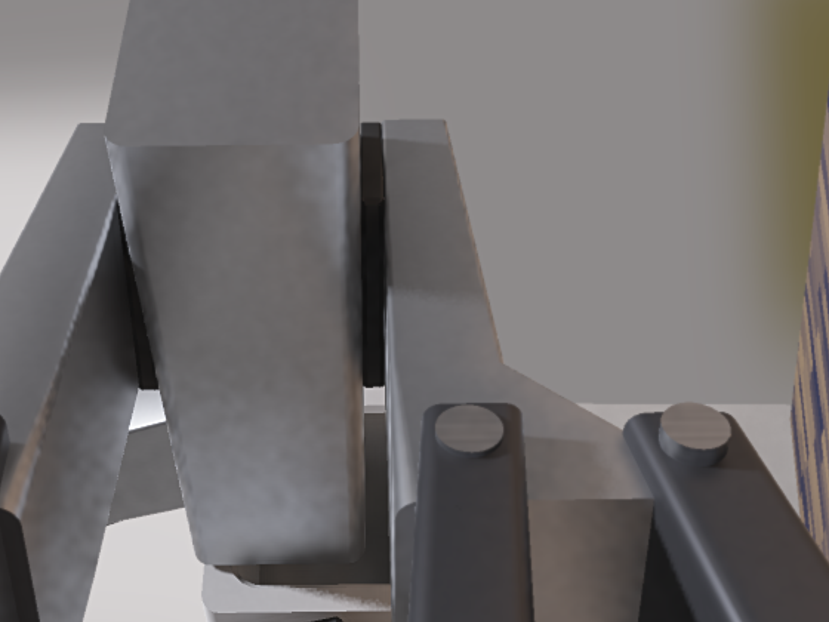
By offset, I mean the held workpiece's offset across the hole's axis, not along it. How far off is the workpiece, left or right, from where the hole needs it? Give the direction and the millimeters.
6.0 mm left
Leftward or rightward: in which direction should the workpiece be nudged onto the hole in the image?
Rightward
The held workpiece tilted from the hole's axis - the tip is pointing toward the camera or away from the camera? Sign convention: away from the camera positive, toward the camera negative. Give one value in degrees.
0
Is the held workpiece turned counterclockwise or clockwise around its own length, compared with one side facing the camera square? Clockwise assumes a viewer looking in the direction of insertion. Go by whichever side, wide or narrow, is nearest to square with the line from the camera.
Clockwise
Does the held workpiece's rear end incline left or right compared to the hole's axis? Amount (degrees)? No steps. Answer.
0°
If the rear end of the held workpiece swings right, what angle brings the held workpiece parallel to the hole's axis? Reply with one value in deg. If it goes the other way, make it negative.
0
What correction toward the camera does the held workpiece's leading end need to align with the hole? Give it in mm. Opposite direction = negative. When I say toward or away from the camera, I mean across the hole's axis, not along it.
0.9
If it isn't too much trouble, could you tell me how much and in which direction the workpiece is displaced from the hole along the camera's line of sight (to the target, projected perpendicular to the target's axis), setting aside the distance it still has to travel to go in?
0.9 mm away from the camera
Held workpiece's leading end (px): [282, 485]
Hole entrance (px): [332, 491]
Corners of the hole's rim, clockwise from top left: [244, 411], [422, 409], [430, 580], [232, 583]
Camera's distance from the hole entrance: 16.1 cm
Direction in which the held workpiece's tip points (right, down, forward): [0.00, 0.72, 0.69]
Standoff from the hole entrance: 1.0 mm
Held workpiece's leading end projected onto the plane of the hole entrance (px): [283, 489]
